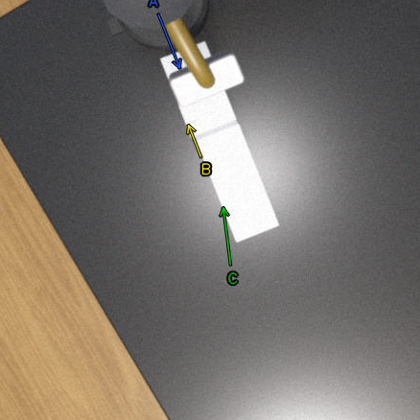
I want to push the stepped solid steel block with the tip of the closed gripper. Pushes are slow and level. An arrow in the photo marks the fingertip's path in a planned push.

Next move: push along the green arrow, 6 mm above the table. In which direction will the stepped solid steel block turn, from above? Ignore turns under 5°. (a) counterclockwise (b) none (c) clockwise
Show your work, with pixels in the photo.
The push goes from (230, 265) to (223, 207).
In the photo, it goes mostly up.
The center of mass is at (209, 114).
The push's line passes through the center of mass.
Pushing up, through the center of mass, slides it with almost no turn.
Answer: b
